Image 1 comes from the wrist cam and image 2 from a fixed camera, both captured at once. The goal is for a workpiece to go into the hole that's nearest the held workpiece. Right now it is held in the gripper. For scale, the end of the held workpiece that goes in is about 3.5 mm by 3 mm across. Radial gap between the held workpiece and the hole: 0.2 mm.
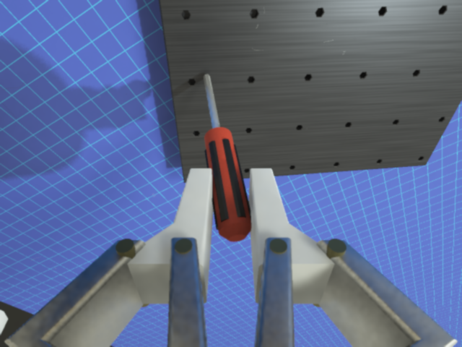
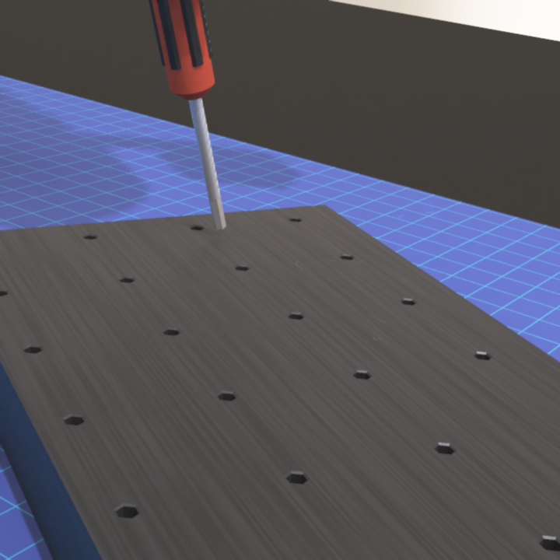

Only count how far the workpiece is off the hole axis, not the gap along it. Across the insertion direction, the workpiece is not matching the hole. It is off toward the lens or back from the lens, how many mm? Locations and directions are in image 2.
Toward the lens, 5.9 mm.
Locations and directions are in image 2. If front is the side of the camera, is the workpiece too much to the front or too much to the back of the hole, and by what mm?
Too much to the front, 5.9 mm.
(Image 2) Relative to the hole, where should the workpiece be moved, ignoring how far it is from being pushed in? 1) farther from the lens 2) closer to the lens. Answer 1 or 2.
1
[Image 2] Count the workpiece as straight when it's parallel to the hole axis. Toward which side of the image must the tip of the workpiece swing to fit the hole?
Left
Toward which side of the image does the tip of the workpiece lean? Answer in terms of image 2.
Right
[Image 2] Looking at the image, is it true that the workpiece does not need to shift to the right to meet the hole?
Yes
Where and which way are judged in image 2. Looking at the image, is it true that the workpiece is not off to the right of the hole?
No
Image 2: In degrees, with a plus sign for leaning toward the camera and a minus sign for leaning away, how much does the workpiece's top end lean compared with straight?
+9.3°
